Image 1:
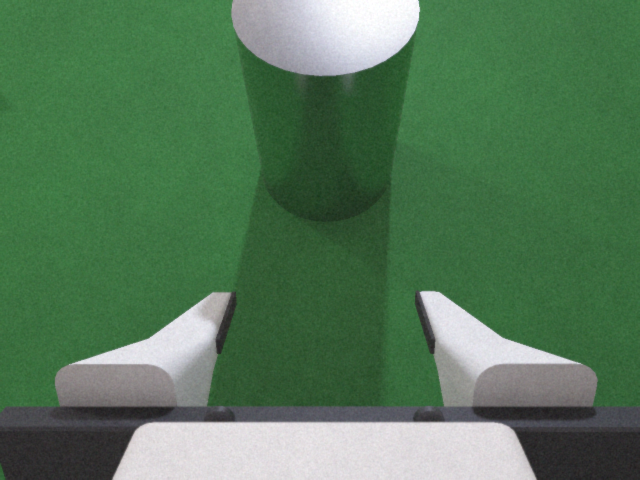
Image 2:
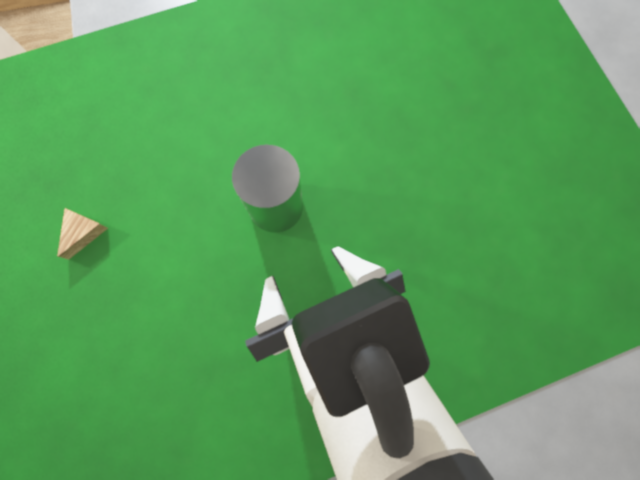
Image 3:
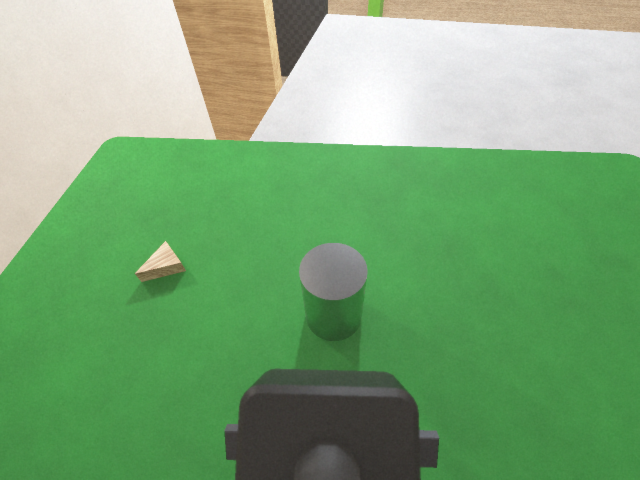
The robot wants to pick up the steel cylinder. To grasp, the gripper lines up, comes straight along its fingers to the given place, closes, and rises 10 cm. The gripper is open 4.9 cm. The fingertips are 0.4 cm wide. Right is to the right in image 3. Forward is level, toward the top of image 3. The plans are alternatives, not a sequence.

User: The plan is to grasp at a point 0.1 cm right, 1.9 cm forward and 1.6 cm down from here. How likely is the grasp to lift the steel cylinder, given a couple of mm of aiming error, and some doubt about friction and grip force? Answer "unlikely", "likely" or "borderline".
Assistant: unlikely

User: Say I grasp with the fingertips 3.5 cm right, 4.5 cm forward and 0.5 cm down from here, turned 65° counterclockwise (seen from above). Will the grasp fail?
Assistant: Yes.

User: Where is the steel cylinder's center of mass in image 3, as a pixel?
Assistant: [333, 294]

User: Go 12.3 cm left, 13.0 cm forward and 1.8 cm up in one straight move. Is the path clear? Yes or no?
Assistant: No
